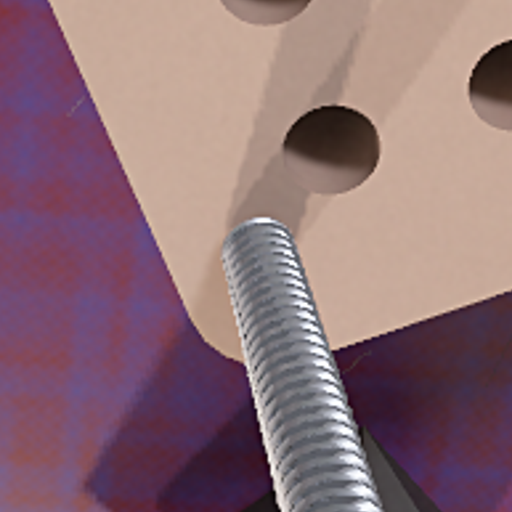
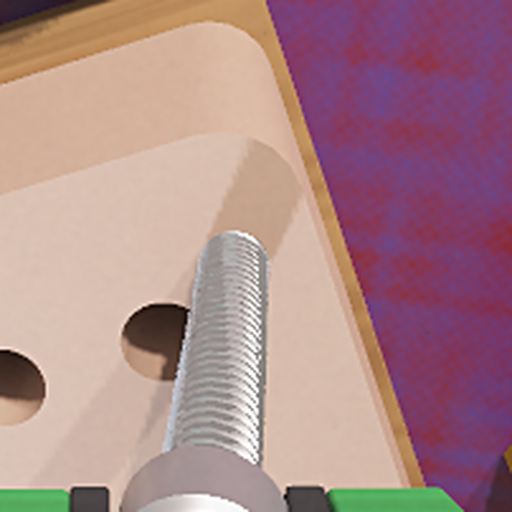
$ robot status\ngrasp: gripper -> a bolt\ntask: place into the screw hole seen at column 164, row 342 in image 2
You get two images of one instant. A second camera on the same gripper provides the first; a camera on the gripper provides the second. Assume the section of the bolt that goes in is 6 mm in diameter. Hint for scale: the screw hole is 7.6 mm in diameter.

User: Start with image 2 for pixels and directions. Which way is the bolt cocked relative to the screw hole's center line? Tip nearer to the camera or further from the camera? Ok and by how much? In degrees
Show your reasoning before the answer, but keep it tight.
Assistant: If it were straight, the bolt would be seen about 26° from end-on
It's seen about 21° from end-on
Its rear end leans 26 - 21 = 5° nearer to the camera, so its tip points further from the camera
Final answer: Further, 5°
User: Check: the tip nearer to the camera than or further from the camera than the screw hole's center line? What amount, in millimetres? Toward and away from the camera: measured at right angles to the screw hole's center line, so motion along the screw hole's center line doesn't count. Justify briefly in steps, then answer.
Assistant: Image 2: tip at [234, 263], screw hole at [164, 342]
Image 1: tip at [257, 246], screw hole at [331, 150]
Let g be the gap along the axis, d the offset away from image 2's camera, and s the offset to the right in image 2
s ≈ 6.2 mm
In image 2 it looks -6.6 mm out along the axis: 0.49 g + 0.87 d - 0.05 s = -6.6
In image 1 it looks 5.7 mm out along the axis: 0.44 g - 0.88 d - 0.17 s = 5.7
Solving: g = 0.4 mm, d = -7.5 mm
Final answer: Nearer, 7.5 mm
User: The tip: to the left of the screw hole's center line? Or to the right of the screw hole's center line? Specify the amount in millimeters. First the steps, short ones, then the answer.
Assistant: Tip at [234, 263], screw hole at [164, 342]
Gap along the axis ≈ 0.5 mm
Pushed straight in, it lands at [234, 260]
Its miss has a component of 73.4 px to the right
Scale that way ≈ 11.86 px/mm
Offset = 73.4 / 11.86 = 6.2 mm
Final answer: Right, 6.2 mm
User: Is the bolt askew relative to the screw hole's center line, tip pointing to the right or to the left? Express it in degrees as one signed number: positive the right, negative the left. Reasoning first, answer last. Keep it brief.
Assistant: Tip at [234, 263]
30 mm back along its center line: [214, 441]
If it were straight, that would be at [258, 481]
The difference has a component of 42.3 px to the left
At about 16.56 px/mm, that's 42.3 / 16.56 = 2.6 mm
Its rear end leans asin(2.6 / 30) = 5° that way, so its tip points to the right
Final answer: 5
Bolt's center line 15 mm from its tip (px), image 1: [292, 370]
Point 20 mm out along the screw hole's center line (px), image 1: [369, 287]
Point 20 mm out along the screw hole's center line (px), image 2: [163, 484]
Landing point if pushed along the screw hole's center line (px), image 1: [257, 243]
